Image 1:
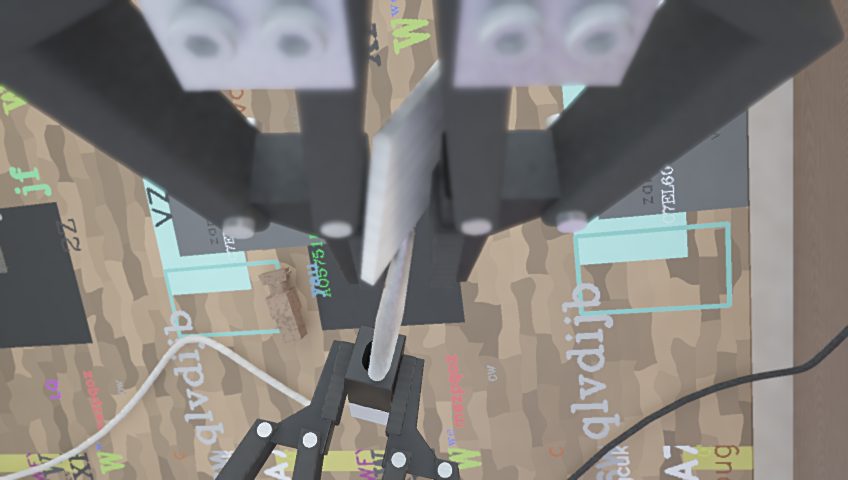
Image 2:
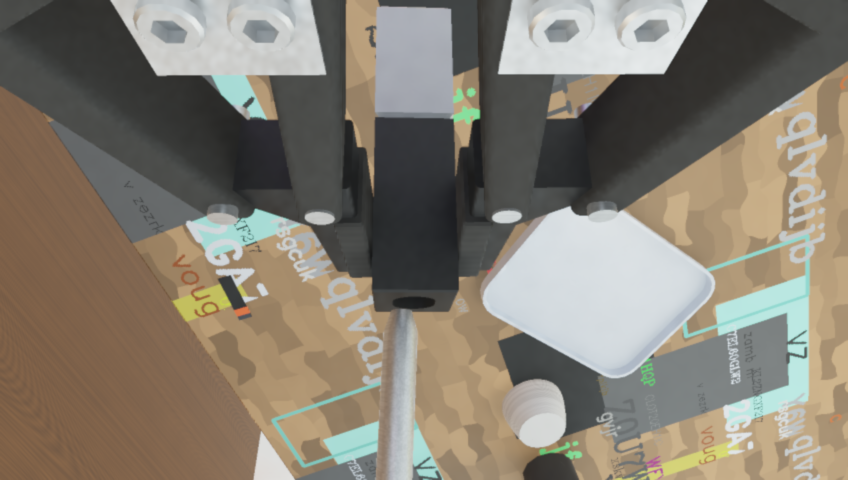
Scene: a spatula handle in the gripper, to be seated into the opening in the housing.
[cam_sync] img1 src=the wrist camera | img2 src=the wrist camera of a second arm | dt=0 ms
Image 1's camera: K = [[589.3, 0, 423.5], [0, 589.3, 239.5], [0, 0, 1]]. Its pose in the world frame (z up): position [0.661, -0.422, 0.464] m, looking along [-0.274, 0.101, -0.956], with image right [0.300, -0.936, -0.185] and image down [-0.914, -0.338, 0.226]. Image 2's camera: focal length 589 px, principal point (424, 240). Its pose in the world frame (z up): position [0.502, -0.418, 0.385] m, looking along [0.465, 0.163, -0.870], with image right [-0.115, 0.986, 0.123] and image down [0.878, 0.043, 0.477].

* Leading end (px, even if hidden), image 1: (378, 372)
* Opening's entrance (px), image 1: (375, 356)
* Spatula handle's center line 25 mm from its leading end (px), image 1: (384, 344)
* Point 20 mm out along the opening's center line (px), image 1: (375, 337)
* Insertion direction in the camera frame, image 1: [-0.07, 0.46, 0.88]
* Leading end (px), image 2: (401, 310)
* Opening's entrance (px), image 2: (413, 303)
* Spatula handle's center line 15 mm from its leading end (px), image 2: (397, 393)
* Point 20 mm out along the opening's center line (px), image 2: (414, 407)
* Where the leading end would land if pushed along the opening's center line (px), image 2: (401, 296)
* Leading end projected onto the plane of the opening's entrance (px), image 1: (378, 374)

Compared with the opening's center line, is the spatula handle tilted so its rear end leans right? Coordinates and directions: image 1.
Yes

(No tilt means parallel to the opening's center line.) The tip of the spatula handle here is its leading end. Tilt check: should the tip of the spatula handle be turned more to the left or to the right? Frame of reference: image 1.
right

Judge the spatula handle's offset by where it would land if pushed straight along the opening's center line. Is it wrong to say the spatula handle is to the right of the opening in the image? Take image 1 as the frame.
No

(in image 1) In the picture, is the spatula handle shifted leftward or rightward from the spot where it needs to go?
It's shifted rightward.

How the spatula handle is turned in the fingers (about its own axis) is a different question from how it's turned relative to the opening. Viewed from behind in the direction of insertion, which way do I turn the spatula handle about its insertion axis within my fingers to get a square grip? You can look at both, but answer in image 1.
Anticlockwise

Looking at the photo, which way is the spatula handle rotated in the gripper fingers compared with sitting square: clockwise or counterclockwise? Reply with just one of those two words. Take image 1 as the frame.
clockwise

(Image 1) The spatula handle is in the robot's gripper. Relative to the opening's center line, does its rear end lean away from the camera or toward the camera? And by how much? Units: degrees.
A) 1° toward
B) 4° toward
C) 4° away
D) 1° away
C

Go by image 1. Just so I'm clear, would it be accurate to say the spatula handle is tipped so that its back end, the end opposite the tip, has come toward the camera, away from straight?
No

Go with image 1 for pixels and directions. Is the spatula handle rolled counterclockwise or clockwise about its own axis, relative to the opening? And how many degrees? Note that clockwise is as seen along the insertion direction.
Clockwise, 16°

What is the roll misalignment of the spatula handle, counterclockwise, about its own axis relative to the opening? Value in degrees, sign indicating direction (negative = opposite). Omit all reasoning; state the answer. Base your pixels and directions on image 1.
-16

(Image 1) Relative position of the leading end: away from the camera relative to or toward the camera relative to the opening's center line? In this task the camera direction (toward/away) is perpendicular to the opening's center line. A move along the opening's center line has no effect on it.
Toward

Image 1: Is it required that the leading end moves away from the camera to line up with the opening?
Yes

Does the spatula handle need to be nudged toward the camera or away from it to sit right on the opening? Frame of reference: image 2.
Away from it
